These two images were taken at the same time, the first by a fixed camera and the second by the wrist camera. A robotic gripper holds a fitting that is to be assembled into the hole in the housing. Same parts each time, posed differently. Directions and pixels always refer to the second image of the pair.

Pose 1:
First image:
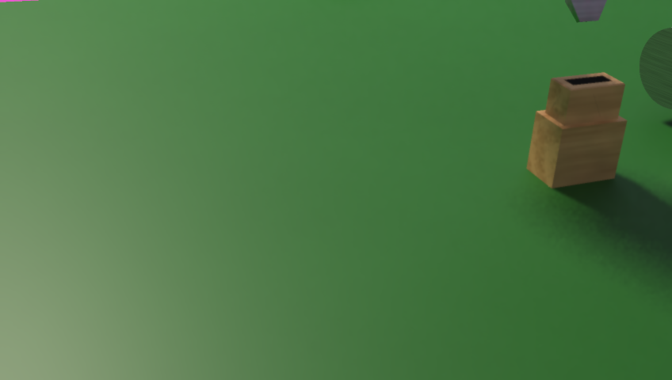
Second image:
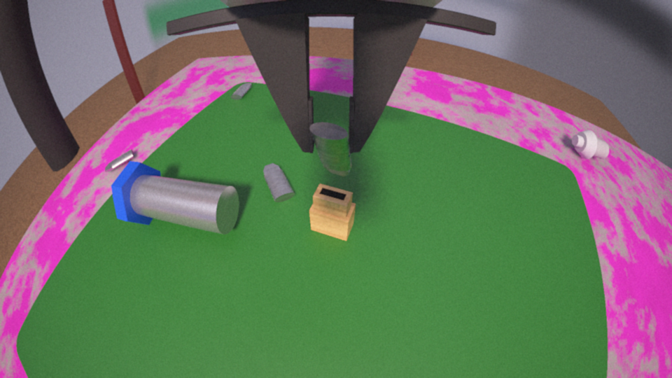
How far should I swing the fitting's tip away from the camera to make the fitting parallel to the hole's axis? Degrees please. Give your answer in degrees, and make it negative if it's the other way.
-20
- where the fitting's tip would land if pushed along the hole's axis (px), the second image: [337, 197]

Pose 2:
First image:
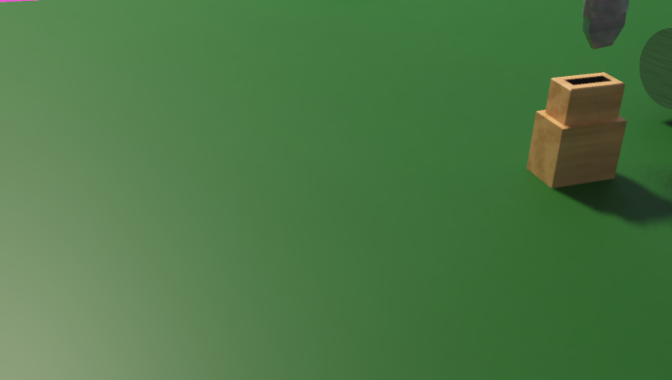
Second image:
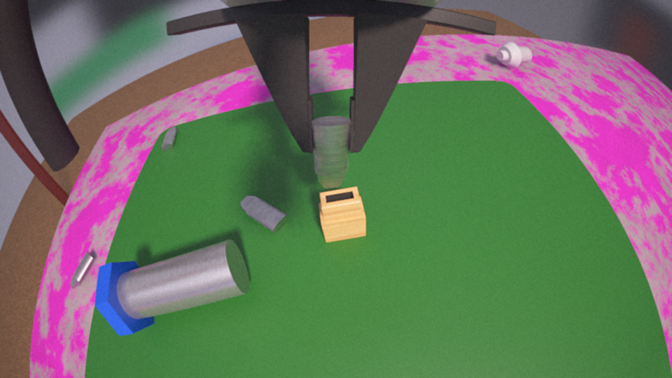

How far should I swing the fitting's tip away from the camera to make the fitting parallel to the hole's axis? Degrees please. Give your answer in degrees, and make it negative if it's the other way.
+2
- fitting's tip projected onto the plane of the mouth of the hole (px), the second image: [333, 199]

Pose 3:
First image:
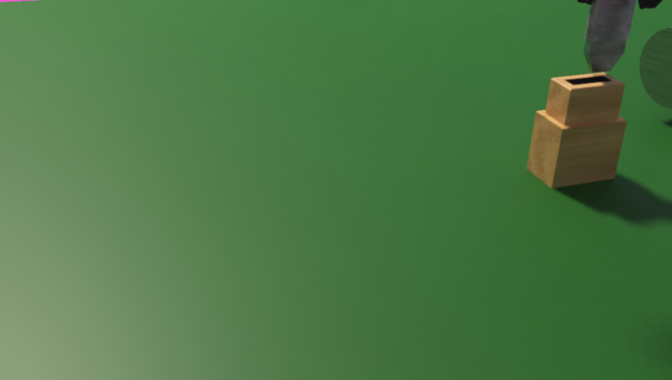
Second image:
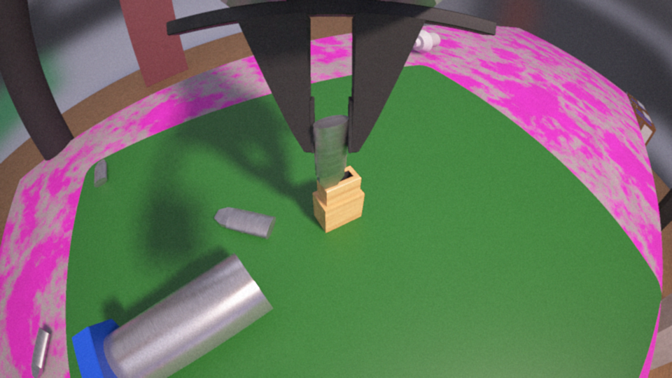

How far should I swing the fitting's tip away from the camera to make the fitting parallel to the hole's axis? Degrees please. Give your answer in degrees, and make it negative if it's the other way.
0
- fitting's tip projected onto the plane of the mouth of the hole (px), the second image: [330, 187]

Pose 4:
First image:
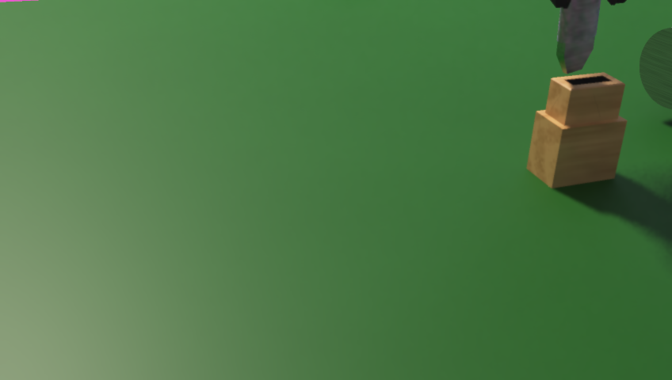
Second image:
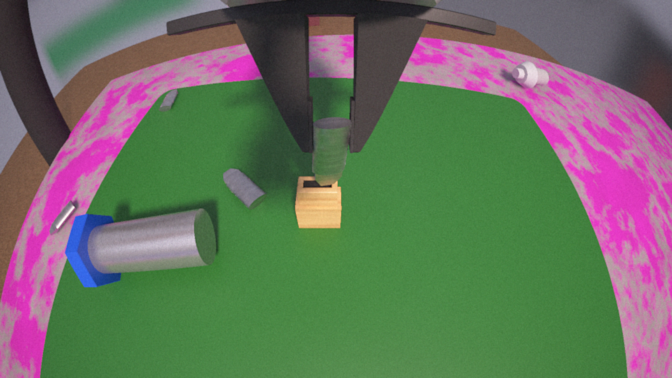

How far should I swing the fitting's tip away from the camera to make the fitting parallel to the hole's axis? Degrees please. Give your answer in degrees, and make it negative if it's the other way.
0
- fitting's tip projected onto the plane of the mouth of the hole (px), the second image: [327, 187]

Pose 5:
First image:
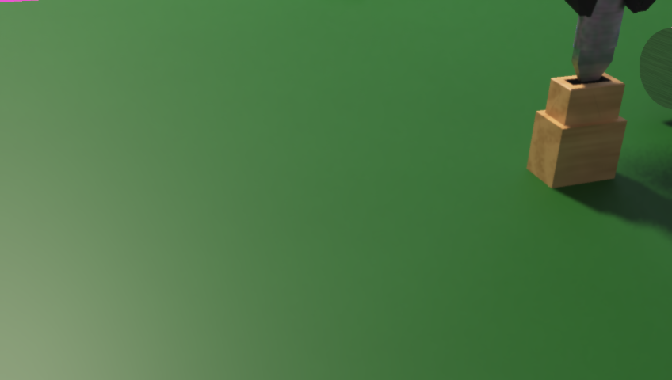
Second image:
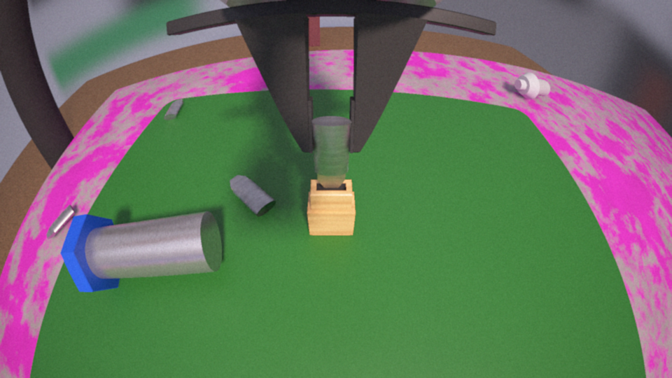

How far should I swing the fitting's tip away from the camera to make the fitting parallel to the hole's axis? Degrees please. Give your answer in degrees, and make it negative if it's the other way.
0
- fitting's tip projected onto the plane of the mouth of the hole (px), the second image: [331, 186]

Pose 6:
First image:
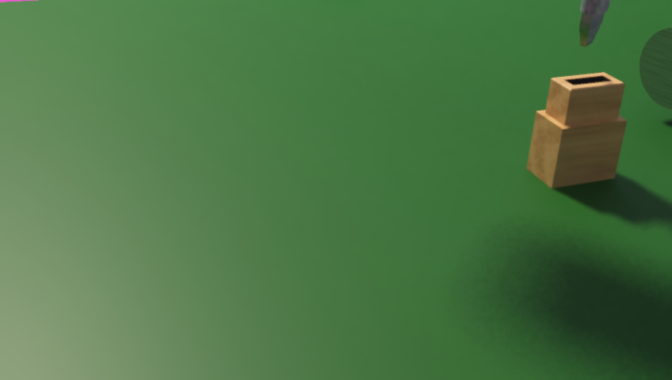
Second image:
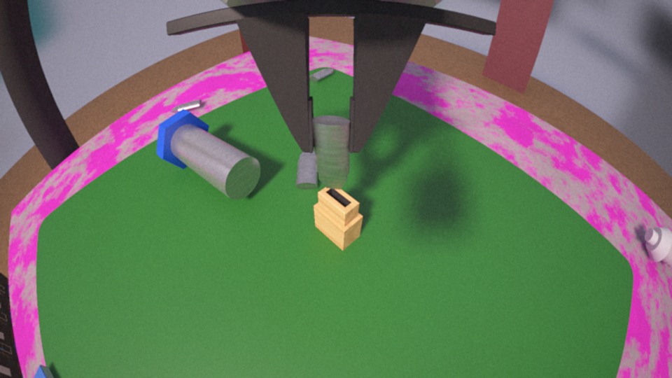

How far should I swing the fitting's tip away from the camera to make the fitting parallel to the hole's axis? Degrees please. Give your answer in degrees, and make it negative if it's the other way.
+2
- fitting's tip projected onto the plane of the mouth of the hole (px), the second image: [333, 201]
